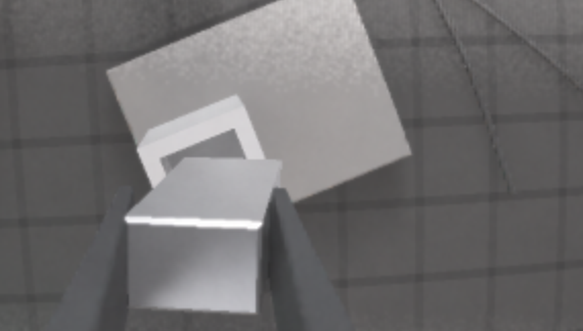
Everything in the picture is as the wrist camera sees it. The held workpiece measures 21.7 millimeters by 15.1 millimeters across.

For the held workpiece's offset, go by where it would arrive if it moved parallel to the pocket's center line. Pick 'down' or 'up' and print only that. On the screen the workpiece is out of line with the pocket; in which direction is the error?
up
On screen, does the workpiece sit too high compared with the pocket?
Yes
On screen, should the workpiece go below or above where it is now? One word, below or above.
below
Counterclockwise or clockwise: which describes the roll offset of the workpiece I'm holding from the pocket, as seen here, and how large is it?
Clockwise, 23°.
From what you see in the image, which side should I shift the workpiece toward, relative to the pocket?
The left
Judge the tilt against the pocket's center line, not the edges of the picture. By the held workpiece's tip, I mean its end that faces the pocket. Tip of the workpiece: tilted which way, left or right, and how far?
8° to the right
